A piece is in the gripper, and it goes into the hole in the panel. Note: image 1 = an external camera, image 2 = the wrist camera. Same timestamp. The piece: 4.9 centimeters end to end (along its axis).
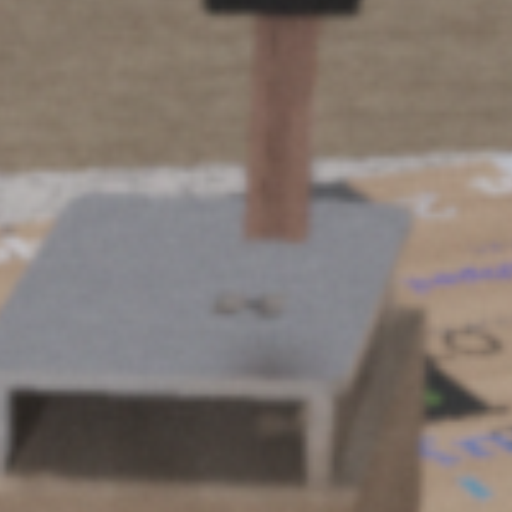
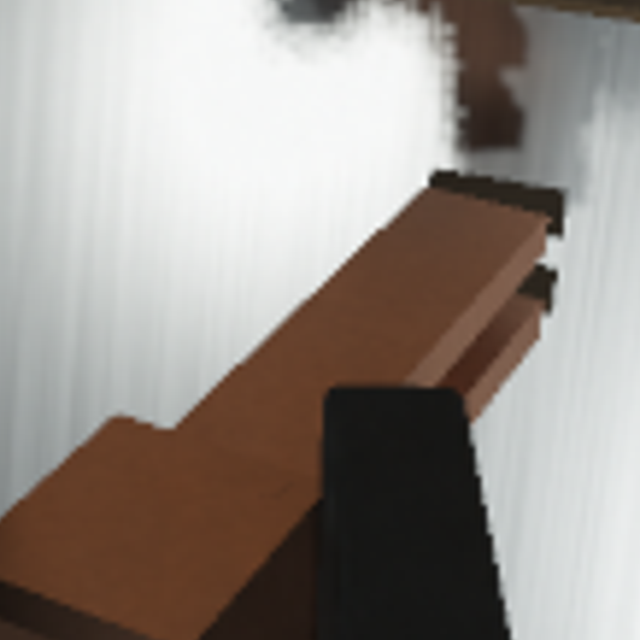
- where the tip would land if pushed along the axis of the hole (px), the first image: (274,305)
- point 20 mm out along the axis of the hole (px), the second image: (459,397)
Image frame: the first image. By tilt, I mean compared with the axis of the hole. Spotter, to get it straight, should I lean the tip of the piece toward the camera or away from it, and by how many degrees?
Away from the camera, 15°
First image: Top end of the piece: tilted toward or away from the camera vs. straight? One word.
away
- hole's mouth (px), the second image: (491,241)
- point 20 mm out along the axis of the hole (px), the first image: (253,165)
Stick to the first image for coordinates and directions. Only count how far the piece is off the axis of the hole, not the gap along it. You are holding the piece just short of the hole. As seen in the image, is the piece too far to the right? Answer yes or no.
Yes
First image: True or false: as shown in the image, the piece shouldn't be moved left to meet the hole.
False
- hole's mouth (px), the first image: (249,304)
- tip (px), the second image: (481,261)
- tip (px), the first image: (275,240)
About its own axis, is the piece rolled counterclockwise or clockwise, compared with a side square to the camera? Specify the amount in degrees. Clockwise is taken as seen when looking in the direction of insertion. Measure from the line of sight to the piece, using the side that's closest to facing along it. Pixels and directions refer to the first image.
Hard to tell from this view: somewhere between 24 degrees clockwise and 16 degrees counterclockwise. I'd look again from closer, or from another side.
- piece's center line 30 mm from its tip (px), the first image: (287,21)
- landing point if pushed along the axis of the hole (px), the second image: (495,196)
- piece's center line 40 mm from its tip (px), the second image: (157,622)
